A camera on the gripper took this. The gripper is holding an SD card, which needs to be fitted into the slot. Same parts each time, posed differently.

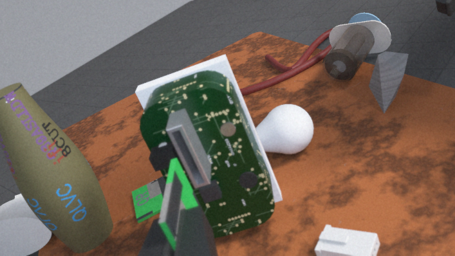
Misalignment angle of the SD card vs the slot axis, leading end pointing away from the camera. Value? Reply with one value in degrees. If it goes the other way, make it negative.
0
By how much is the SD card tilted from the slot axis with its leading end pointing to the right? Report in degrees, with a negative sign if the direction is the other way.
0
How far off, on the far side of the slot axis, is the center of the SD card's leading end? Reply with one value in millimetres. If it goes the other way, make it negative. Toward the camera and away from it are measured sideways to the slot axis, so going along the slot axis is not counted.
1.7
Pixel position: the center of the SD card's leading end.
(187, 185)
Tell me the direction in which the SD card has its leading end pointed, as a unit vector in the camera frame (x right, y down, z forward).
[-0.01, -0.39, 0.92]

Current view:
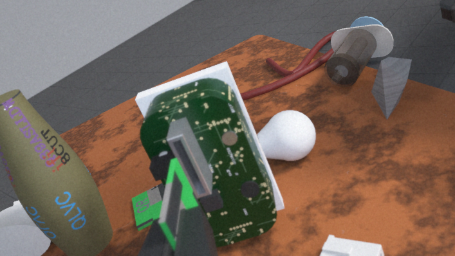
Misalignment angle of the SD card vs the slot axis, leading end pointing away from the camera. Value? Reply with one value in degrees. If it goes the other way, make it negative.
0
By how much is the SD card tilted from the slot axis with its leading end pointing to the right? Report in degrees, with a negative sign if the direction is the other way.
0
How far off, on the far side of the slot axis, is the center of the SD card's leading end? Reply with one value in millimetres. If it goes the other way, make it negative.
0.0
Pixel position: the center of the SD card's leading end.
(187, 185)
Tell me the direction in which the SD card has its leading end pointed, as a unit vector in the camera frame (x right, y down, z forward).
[-0.01, -0.39, 0.92]

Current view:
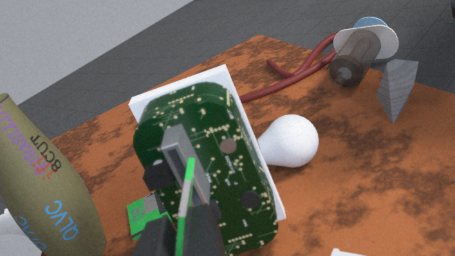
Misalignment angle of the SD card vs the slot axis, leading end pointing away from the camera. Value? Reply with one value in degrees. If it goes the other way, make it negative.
3
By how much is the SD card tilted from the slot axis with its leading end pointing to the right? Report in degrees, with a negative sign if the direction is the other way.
1
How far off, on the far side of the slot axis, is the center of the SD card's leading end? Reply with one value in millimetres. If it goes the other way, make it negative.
3.1
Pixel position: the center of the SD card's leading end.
(189, 187)
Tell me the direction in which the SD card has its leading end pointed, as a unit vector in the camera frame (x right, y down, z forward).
[0.01, -0.34, 0.94]

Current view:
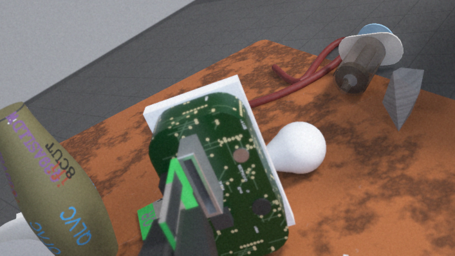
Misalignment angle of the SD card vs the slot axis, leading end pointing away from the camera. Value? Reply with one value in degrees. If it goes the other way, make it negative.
0
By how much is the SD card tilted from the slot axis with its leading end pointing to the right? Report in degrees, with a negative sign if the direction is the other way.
0
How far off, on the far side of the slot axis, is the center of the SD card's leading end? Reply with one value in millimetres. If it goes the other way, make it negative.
-2.8
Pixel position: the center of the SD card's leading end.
(187, 185)
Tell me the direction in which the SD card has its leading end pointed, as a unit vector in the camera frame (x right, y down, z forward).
[-0.01, -0.39, 0.92]
